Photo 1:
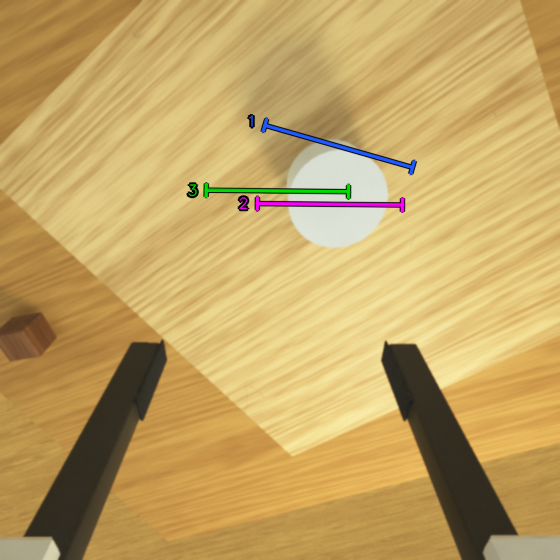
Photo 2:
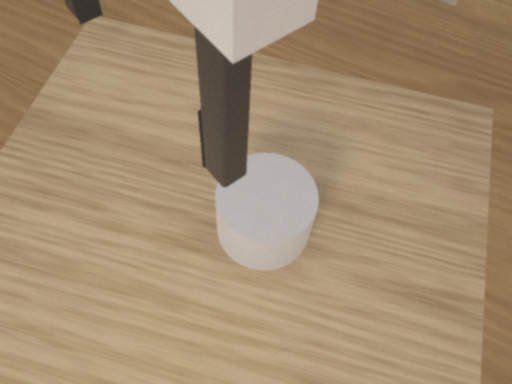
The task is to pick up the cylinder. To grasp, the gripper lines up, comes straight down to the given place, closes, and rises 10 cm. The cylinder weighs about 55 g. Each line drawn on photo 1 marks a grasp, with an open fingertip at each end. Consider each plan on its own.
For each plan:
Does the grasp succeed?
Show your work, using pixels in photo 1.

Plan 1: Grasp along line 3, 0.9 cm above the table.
Open fingertips: (206, 190) and (348, 191)
Way in: a finger hits the cylinder at (359, 195).
Answer: No

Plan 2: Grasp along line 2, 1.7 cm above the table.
Open fingertips: (257, 203) and (402, 205)
Way in: clear.
The fingers overlap it by 1.7 cm from their tips.
Width at the pads: 4.7 cm
Once gripped, the pads press on it head-on.
Weight: about 55 g
Center of mass: (333, 192), 0.6 cm horizontally from the middle of where it's gripped
The pads can hold that.
Answer: Yes
